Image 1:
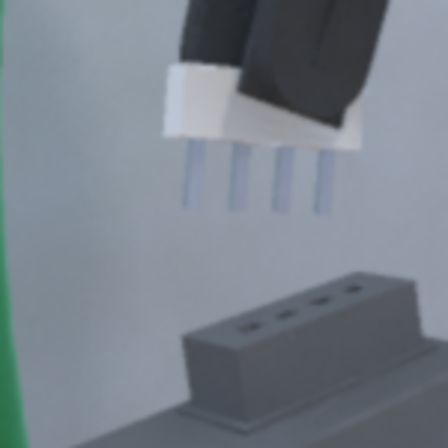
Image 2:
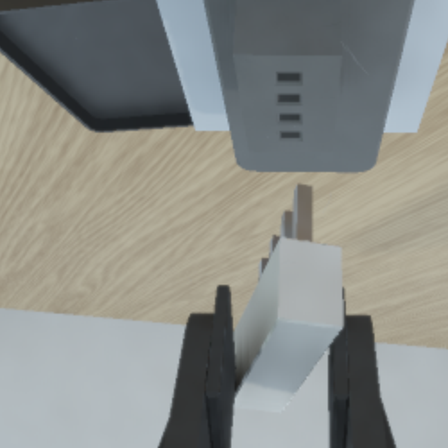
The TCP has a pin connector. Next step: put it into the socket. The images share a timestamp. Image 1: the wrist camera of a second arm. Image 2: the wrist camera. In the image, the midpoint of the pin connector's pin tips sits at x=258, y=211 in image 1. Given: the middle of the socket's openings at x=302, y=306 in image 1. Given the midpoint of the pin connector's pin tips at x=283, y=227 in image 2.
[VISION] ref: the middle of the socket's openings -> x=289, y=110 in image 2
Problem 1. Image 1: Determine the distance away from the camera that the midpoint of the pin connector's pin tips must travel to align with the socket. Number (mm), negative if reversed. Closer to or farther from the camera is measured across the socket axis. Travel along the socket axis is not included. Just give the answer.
3

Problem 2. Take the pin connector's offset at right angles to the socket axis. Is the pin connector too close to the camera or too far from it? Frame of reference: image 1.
Too close

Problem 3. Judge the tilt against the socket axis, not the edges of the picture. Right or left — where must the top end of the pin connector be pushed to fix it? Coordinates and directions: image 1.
It must be pushed to the left.

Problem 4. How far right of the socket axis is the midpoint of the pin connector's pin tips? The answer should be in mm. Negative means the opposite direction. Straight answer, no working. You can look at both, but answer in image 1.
-5

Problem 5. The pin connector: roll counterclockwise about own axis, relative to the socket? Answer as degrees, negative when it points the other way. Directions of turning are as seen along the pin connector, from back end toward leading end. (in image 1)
-15

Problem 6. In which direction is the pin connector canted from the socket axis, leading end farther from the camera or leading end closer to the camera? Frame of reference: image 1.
Closer

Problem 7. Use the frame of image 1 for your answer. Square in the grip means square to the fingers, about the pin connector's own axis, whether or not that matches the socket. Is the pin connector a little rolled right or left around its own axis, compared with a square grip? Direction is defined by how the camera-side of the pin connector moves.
Left
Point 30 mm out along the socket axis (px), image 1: x=280, y=140
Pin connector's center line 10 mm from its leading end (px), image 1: x=263, y=153
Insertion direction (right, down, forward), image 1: [0.12, 0.99, 0.12]
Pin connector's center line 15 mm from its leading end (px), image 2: x=281, y=313
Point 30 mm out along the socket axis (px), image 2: x=286, y=289
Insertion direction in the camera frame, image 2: [0.02, -0.87, 0.49]
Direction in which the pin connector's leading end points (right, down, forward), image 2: [0.02, -0.72, 0.70]
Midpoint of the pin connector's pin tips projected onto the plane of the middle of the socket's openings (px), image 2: x=285, y=123
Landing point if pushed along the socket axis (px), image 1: x=273, y=316
